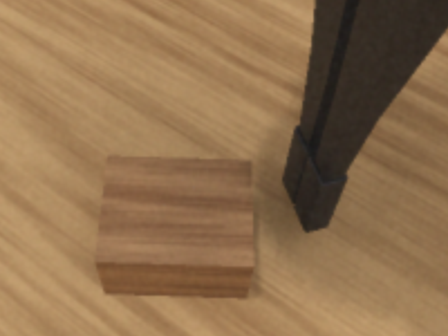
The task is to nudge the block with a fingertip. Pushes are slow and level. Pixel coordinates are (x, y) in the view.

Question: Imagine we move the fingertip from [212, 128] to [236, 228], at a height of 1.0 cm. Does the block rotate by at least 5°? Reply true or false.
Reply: true
